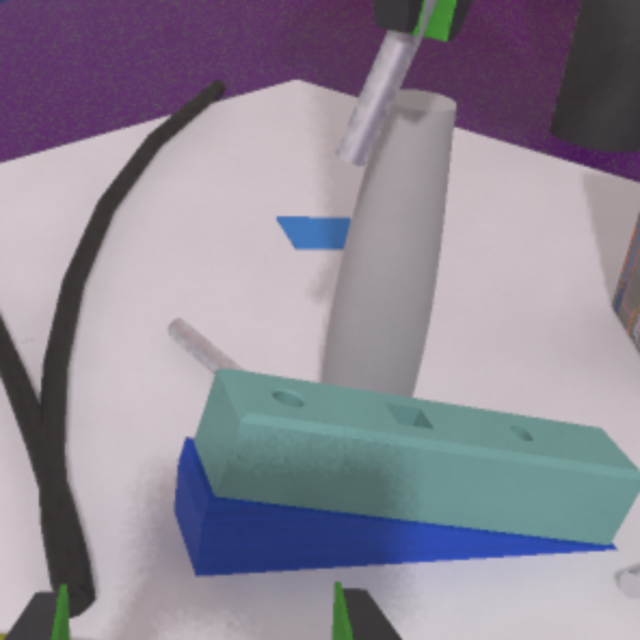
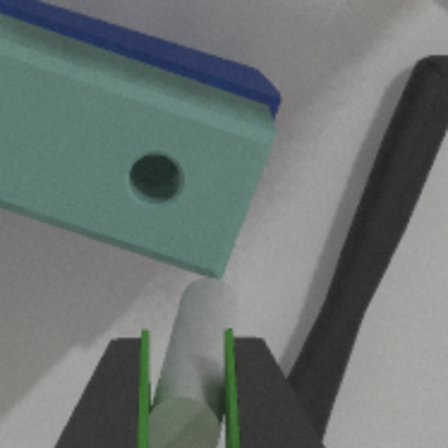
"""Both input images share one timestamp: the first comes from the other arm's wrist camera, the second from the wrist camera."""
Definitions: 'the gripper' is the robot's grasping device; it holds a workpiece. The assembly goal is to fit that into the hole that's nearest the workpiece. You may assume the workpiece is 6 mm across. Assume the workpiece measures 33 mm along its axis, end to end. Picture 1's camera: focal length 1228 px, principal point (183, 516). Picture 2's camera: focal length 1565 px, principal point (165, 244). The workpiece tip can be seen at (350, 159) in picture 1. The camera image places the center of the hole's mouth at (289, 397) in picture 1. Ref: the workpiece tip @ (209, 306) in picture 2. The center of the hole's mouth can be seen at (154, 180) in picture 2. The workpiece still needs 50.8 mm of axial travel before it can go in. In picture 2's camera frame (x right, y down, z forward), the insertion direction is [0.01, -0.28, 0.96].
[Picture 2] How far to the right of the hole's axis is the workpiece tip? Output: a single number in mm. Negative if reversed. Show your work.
Tip at (209, 306), hole at (154, 180)
Gap along the axis ≈ 50.8 mm
Pushed straight in, it lands at (201, 181)
Its miss has a component of 46.6 px to the right
Scale that way ≈ 7.65 px/mm
Offset = 46.6 / 7.65 = 6.1 mm
=> 6.1
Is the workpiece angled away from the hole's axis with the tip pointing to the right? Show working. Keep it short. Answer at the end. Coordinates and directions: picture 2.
Tip at (209, 306)
30 mm back along its center line: (185, 419)
If it were straight, that would be at (217, 425)
The difference has a component of 31.9 px to the left
At about 12.32 px/mm, that's 31.9 / 12.32 = 2.6 mm
Its tail end leans asin(2.6 / 30) = 5° that way, so its tip points to the right
=> Yes
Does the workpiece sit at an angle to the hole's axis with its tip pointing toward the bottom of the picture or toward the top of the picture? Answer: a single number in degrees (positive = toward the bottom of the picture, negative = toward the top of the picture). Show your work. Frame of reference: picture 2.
Tip at (209, 306)
30 mm back along its center line: (185, 419)
If it were straight, that would be at (217, 425)
The difference has a component of 5.4 px toward the top of the picture
At about 11.41 px/mm, that's 5.4 / 11.41 = 0.5 mm
Its tail end leans asin(0.5 / 30) = 1° that way, so its tip points toward the bottom of the picture
=> 1
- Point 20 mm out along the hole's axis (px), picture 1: (320, 311)
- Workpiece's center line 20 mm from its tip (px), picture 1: (397, 52)
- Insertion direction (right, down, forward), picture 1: [-0.27, 0.81, 0.52]
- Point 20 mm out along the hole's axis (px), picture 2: (152, 221)
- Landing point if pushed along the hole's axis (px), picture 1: (265, 398)
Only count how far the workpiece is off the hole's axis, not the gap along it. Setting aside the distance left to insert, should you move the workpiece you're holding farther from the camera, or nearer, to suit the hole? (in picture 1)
Farther
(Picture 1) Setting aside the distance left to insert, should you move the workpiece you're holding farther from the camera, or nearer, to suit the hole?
Farther
